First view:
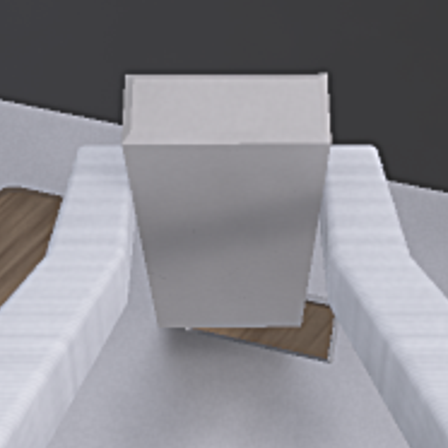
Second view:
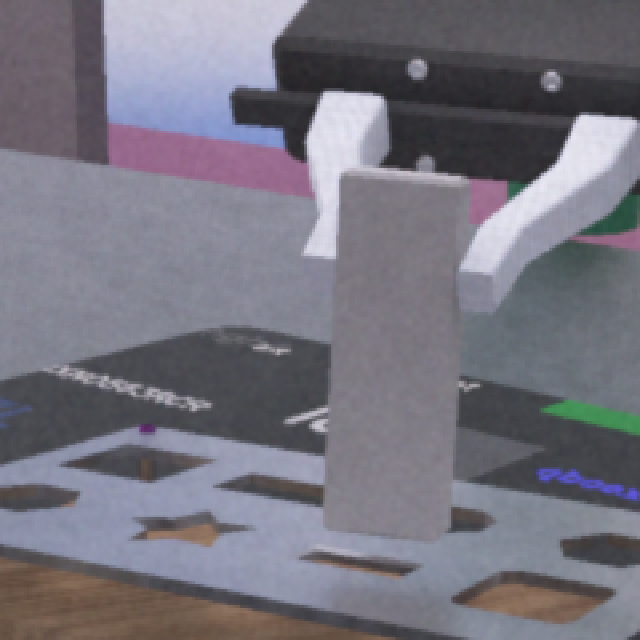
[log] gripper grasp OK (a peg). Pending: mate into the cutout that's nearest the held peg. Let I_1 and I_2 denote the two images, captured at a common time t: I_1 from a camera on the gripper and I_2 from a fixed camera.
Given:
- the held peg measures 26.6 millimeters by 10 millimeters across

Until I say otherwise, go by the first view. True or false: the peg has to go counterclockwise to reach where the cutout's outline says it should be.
False.
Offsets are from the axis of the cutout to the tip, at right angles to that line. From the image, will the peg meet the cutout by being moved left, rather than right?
No
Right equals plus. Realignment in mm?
7 mm
